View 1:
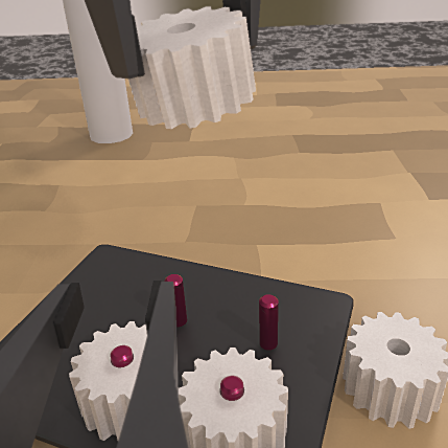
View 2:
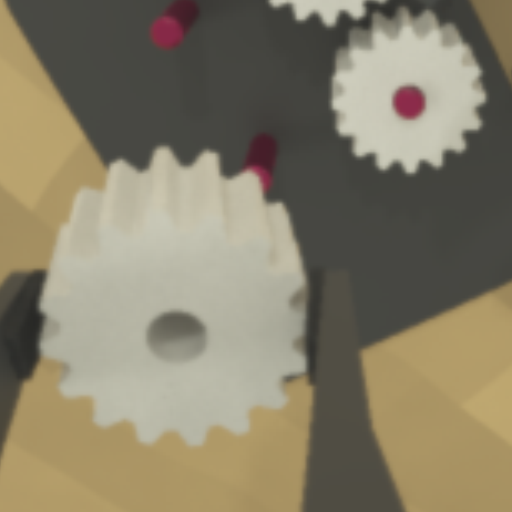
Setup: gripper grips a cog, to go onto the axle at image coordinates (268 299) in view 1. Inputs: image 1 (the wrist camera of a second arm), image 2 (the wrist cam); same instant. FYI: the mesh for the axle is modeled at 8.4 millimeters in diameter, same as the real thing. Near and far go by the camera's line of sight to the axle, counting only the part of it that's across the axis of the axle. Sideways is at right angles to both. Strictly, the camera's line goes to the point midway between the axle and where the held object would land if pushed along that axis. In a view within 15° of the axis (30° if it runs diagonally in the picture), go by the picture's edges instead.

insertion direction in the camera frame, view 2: [-0.04, -0.34, 0.94]
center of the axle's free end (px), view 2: (166, 34)
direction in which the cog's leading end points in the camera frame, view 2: [-0.20, -0.33, 0.92]
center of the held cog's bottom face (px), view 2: (177, 261)
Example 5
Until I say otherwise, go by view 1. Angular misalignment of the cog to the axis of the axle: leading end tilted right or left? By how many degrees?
7.1 deg right
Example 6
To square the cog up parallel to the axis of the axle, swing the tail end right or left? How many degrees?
7.1 deg right
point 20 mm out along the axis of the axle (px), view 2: (149, 54)
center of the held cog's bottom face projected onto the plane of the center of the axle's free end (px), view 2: (238, 96)
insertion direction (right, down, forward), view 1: [0.04, 0.85, 0.52]
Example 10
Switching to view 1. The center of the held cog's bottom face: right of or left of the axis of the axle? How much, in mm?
24 mm left
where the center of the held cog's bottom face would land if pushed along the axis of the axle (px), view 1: (212, 300)
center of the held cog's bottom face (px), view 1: (196, 98)
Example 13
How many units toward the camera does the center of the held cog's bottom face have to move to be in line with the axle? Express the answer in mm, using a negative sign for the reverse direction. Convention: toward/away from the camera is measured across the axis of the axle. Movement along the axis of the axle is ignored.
1
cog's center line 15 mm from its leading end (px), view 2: (177, 307)
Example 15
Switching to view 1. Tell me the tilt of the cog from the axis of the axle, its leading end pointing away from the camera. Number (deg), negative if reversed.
6.3
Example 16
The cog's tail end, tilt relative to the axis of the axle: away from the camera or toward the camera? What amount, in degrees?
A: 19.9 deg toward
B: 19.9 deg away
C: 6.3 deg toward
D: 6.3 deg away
C
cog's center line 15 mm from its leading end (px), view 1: (187, 55)
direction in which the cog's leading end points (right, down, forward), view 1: [0.16, 0.78, 0.60]
